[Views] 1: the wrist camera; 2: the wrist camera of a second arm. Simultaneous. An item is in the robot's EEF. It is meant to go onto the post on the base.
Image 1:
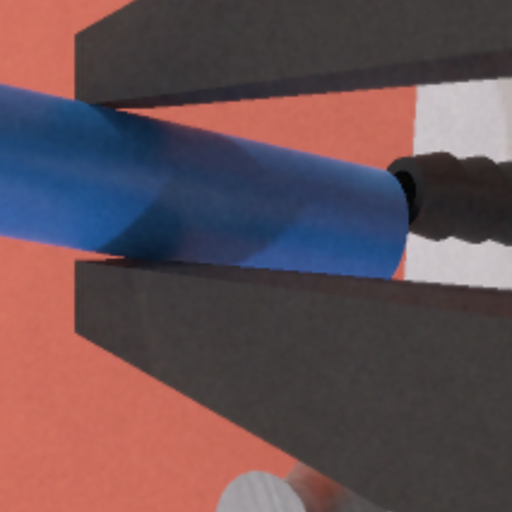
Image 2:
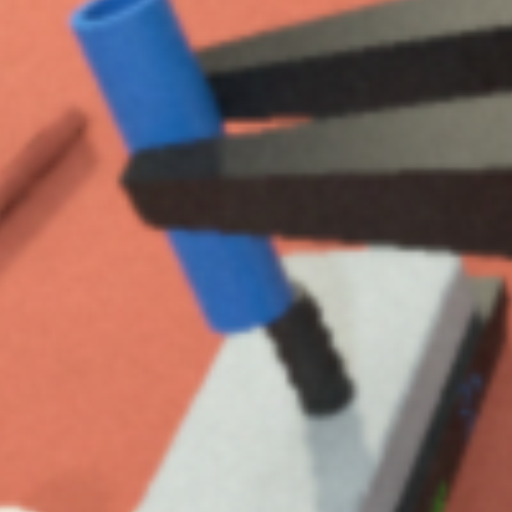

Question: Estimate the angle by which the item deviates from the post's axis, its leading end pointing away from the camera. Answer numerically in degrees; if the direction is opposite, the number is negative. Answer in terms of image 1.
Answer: -2

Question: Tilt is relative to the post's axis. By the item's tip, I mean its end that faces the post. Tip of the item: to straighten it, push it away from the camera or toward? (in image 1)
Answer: Away

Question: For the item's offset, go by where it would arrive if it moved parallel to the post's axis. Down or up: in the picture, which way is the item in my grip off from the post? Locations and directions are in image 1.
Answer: down

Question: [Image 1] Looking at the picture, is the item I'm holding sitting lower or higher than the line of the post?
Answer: lower

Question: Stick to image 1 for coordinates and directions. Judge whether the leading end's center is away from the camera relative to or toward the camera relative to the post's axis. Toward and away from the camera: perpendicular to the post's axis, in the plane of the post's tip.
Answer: Away

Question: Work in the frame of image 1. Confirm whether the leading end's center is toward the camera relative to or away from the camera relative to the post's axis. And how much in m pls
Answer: Away, 0.0025 m

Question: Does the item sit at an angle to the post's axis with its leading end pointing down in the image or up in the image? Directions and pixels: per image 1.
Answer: Down

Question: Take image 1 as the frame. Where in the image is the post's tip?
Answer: (401, 192)

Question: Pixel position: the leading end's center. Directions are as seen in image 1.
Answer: (369, 233)

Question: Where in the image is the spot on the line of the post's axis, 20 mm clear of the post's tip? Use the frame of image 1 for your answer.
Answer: (236, 177)

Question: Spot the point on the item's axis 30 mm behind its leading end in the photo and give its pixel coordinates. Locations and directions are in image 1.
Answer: (111, 182)

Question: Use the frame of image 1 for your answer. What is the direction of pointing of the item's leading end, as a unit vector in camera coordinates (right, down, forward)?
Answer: [0.89, 0.18, 0.42]

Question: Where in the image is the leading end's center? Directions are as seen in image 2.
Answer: (250, 307)

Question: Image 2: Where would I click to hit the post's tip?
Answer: (280, 295)

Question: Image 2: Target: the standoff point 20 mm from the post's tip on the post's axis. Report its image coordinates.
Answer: (230, 188)

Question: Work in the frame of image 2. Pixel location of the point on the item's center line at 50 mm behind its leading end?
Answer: (116, 3)

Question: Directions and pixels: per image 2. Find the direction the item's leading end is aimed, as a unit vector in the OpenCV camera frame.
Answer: [0.34, 0.74, 0.58]

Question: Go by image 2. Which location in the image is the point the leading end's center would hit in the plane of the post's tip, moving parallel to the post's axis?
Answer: (255, 316)

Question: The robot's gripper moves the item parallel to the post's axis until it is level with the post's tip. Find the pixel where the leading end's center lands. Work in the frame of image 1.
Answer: (382, 234)

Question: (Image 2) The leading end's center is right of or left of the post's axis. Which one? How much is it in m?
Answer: Left, 0.0047 m

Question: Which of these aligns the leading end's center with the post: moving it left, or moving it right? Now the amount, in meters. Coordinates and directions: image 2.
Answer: Right, 0.0047 m
